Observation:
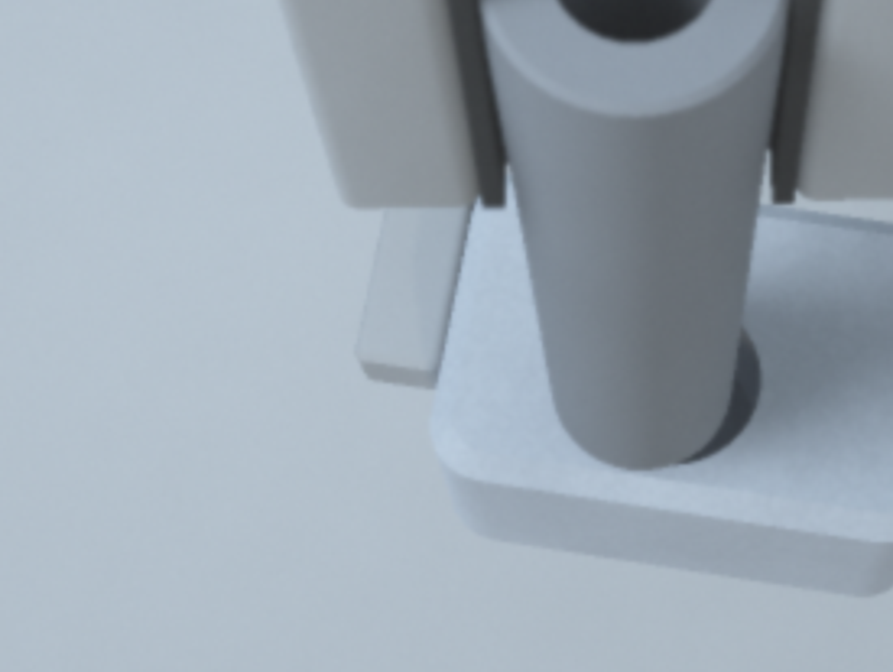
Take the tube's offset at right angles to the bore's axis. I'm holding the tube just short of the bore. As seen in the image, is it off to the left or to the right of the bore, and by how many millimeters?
To the left, 3.0 mm

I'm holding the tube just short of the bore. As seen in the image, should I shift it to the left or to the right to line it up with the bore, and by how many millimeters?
To the right, 3.0 mm

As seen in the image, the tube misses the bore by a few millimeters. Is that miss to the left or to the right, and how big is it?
To the left, 3.0 mm

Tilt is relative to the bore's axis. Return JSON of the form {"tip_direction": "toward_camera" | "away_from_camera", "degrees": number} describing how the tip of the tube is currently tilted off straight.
{"tip_direction": "away_from_camera", "degrees": 4.4}

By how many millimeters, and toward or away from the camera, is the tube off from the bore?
1.1 mm toward the camera.
